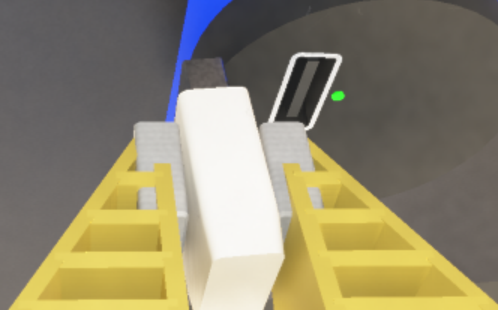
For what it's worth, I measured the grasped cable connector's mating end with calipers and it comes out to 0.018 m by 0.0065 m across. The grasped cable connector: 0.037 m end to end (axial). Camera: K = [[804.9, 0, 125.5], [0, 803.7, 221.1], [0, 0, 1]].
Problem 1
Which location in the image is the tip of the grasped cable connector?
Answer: (196, 95)

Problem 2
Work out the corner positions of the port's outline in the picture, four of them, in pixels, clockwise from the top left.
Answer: (297, 56), (337, 57), (307, 127), (271, 126)

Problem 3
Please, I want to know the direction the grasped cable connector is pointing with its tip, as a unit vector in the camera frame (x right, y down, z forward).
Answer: [-0.12, -0.85, 0.52]

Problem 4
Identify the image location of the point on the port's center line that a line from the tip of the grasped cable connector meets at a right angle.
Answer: (305, 106)

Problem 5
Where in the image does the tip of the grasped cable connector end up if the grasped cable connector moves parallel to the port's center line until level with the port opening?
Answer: (194, 82)

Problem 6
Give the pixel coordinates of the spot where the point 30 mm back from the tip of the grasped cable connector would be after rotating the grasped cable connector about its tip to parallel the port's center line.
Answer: (211, 250)

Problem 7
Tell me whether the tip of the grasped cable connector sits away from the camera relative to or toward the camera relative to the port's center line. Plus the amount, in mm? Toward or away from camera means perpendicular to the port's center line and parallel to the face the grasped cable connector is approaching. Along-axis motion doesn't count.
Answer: Toward, 8 mm

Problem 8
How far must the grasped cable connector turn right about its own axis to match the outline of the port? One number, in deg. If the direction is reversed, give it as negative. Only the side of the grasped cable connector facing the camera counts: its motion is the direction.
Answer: 2

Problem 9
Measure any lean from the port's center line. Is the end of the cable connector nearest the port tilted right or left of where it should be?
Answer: left

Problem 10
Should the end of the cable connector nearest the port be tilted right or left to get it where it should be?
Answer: right

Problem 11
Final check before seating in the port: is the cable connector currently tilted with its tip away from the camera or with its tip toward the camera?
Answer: It is tilted with its tip 2° toward the camera.
